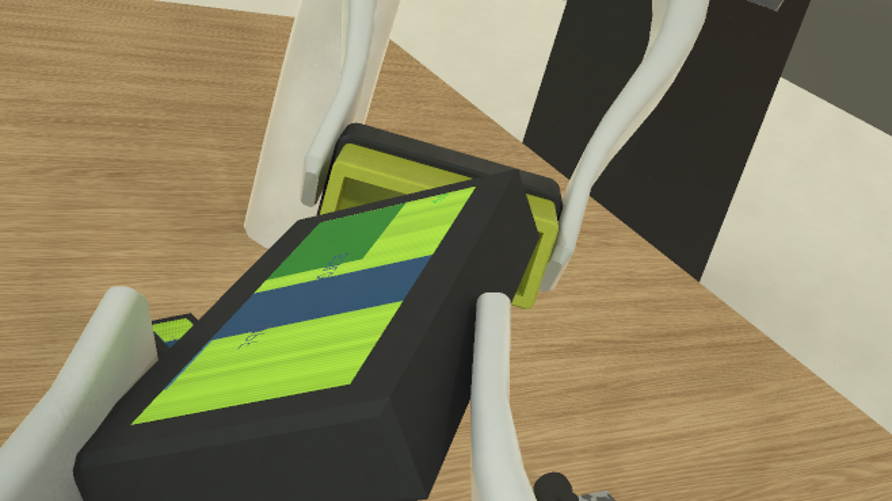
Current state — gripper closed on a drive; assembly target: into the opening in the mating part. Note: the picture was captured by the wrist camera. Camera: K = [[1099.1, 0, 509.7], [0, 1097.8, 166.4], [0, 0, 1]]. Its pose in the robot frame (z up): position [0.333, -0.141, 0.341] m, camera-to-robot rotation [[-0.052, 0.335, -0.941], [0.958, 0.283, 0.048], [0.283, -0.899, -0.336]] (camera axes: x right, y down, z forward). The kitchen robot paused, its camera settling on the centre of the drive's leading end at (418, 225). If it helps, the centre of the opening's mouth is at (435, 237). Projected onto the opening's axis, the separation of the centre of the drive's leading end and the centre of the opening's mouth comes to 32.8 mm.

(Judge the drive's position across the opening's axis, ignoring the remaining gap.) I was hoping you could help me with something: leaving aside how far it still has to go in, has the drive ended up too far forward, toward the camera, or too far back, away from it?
forward
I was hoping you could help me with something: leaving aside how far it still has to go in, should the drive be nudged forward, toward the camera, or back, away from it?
back
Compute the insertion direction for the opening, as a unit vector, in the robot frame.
[-0.99, -0.04, -0.10]
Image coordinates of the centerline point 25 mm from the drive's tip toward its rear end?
(362, 303)
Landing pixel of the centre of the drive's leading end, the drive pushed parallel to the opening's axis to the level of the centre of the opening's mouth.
(431, 166)
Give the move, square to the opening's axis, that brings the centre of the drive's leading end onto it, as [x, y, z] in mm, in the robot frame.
[1.0, 4.0, -12.1]
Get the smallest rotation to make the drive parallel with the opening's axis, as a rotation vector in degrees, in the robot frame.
[-1, -8, 10]
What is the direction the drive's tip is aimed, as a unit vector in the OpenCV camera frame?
[0.19, -0.33, 0.93]
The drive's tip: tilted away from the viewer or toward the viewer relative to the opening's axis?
toward
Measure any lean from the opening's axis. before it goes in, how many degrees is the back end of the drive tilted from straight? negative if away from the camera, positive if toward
-7°
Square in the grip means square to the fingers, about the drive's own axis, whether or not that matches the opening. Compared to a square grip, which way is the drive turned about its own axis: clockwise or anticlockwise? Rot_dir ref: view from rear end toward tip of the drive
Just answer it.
anticlockwise
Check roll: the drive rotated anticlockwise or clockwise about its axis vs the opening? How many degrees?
anticlockwise, 34 degrees
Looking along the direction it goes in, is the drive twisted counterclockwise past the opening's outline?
Yes.
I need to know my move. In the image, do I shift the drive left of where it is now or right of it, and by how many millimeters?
Right of it, 3 mm
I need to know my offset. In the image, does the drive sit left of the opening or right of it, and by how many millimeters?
Left of it, 3 mm
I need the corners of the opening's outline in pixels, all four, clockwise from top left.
(344, 176), (543, 233), (522, 296), (326, 241)
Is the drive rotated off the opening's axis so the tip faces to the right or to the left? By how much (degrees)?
right, 11 degrees
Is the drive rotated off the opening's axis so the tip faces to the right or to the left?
right
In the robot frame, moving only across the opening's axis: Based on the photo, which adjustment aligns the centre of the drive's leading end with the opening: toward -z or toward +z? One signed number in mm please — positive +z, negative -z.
-12
